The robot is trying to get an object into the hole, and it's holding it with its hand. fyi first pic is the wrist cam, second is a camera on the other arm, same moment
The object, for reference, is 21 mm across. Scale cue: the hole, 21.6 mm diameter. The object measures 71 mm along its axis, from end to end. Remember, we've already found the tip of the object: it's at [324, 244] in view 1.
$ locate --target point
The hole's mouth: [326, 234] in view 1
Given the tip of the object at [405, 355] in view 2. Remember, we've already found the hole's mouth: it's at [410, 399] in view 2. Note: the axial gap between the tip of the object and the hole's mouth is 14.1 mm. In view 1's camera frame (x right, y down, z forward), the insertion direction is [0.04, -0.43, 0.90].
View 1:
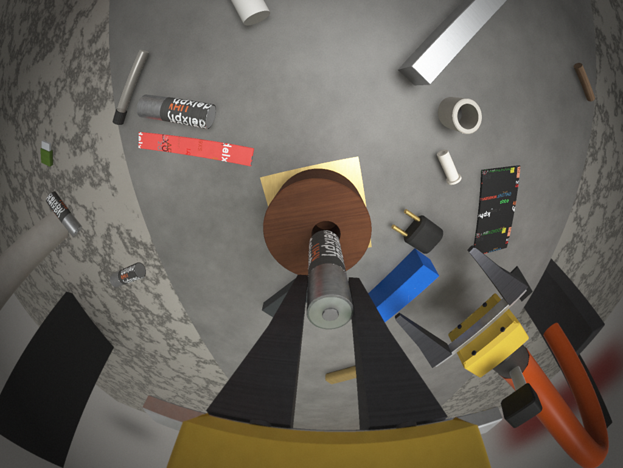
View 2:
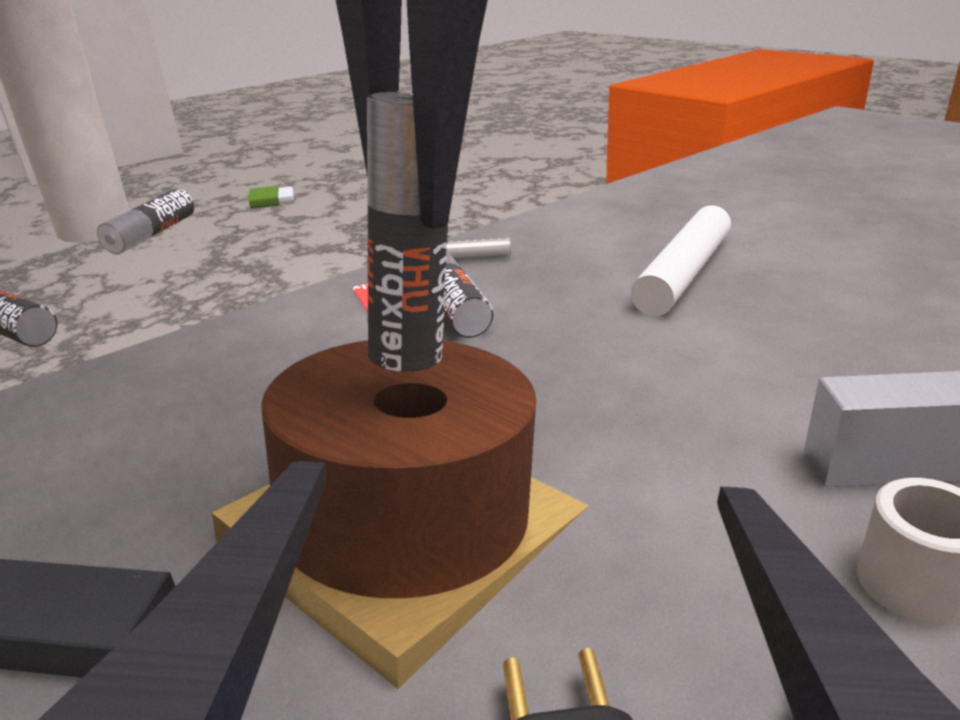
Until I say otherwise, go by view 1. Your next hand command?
Swing the object's tail end 2° left, pivoting on its tip. Shift the object 1.1 mm right and 1.0 mm towards the camera. Then push it straight in.

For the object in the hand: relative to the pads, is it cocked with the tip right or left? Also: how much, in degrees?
Left, 2°
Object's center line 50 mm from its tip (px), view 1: [328, 287]
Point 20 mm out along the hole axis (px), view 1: [326, 247]
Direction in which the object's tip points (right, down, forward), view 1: [0.00, -0.41, 0.91]
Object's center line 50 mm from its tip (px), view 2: [409, 180]
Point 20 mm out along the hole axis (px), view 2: [409, 337]
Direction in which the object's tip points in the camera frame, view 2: [-0.07, 0.89, 0.45]
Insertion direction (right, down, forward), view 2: [-0.03, 0.90, 0.43]
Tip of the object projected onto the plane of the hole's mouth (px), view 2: [405, 399]
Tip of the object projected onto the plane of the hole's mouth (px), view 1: [324, 235]

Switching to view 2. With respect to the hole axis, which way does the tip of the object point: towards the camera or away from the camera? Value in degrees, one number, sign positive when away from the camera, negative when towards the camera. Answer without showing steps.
2
